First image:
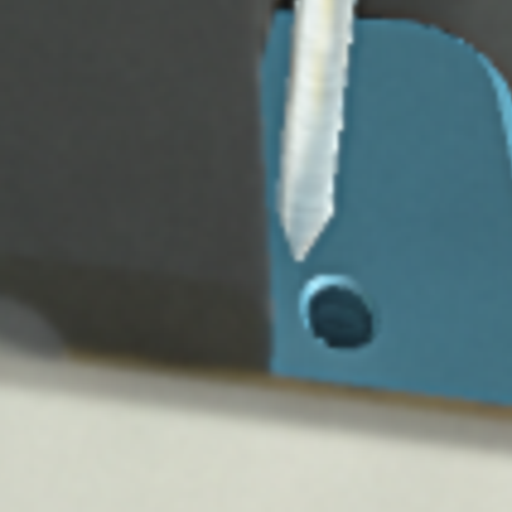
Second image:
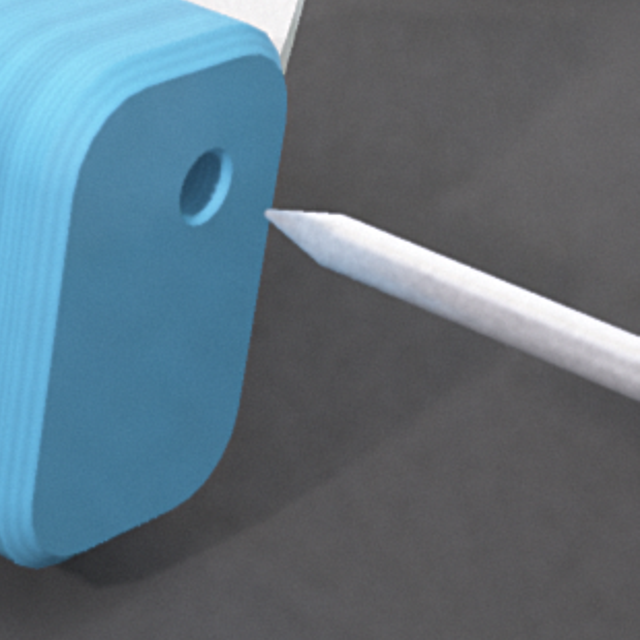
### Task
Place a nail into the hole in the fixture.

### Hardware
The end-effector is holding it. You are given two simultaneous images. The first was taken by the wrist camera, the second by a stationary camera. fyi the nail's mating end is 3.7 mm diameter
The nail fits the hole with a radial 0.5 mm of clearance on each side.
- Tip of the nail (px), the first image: (298,258)
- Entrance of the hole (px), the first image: (339,311)
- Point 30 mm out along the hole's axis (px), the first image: (375,16)
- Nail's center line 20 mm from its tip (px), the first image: (317,64)
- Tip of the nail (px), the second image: (267,213)
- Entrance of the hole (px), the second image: (205,186)
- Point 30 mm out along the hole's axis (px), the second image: (594,349)
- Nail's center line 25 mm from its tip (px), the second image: (589,348)
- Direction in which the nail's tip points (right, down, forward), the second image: [-0.67, -0.36, 0.65]
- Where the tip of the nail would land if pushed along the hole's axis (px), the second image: (229,197)
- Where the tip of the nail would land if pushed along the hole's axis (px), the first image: (295,286)
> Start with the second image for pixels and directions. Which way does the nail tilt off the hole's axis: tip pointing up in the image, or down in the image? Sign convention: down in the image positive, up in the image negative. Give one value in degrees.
0
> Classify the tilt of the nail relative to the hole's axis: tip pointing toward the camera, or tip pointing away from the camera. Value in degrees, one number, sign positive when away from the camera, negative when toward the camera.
0
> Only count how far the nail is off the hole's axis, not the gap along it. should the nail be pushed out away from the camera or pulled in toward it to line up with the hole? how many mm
pulled in toward the camera, 3 mm
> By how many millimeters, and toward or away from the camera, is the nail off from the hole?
3 mm away from the camera.
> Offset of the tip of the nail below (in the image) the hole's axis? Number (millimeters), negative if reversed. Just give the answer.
0
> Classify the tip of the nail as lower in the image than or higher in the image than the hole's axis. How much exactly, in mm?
0 mm
